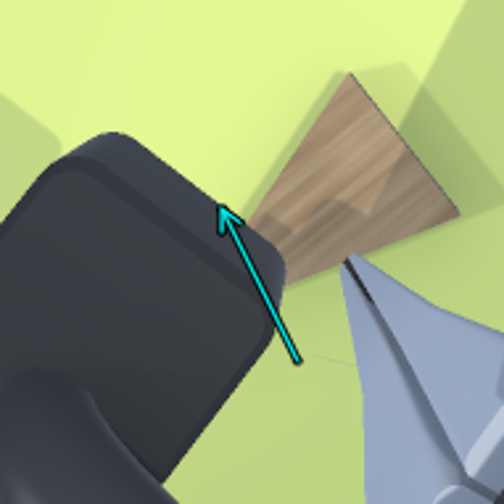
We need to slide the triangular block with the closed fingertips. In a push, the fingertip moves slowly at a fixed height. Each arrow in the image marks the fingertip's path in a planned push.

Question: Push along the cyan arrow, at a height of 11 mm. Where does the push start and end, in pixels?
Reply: From [297, 361] to [221, 209]

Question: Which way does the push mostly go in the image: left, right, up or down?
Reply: up

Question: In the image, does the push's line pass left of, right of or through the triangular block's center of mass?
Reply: Left of it

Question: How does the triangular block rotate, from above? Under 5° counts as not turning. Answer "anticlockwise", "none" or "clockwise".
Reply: clockwise
